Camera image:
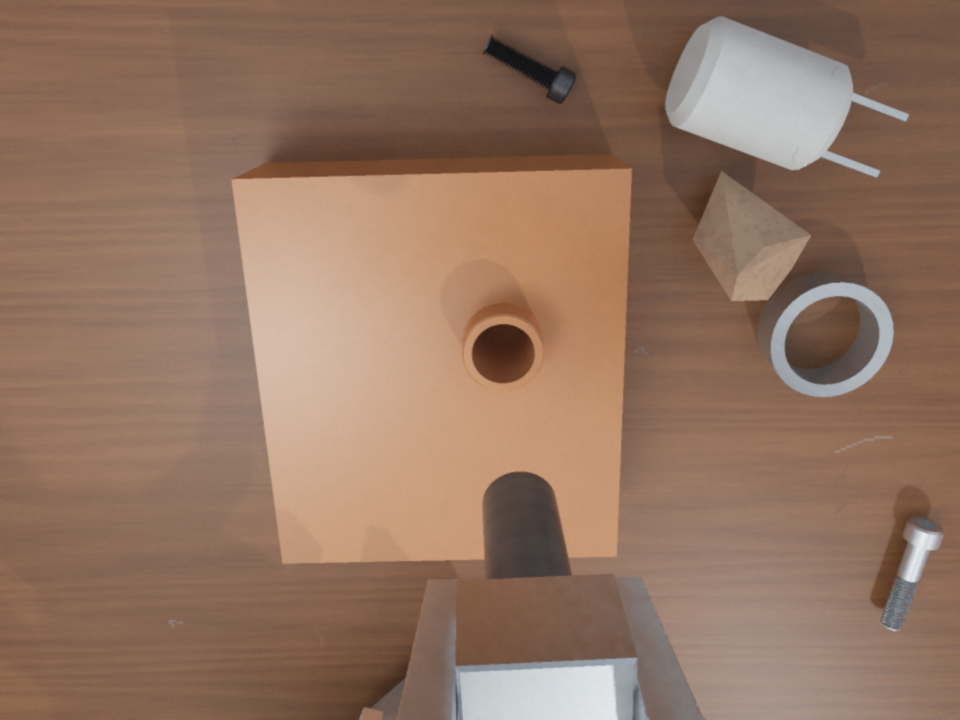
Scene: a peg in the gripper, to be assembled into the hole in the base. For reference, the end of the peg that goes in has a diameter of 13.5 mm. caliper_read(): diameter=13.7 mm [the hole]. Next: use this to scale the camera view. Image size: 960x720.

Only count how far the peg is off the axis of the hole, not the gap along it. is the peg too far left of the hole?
no

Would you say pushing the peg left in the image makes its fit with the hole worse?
No

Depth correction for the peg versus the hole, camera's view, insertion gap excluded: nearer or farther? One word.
nearer

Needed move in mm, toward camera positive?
15.9 mm

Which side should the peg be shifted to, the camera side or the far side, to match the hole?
The camera side, 15.9 mm.
